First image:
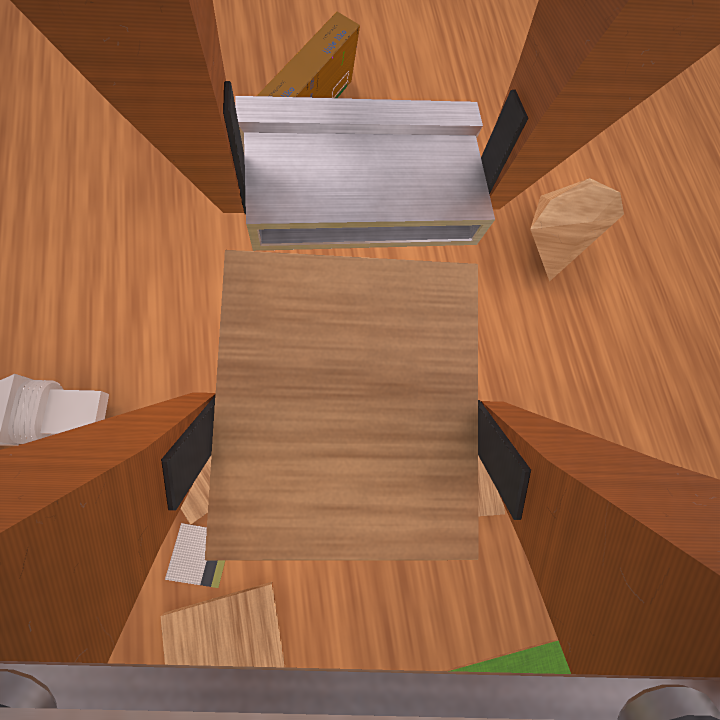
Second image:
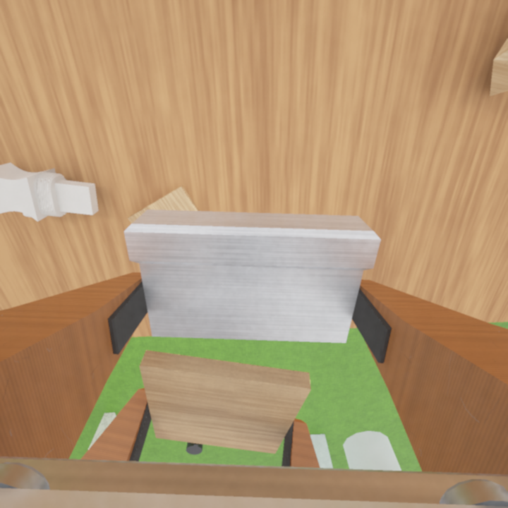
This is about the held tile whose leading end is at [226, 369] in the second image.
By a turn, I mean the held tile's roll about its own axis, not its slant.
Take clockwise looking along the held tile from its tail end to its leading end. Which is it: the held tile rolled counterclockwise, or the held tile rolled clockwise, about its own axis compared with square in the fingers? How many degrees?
4 deg clockwise

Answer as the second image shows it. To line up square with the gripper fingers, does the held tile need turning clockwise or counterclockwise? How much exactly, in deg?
4 deg clockwise

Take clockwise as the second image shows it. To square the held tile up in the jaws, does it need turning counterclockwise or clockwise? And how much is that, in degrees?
4 deg clockwise
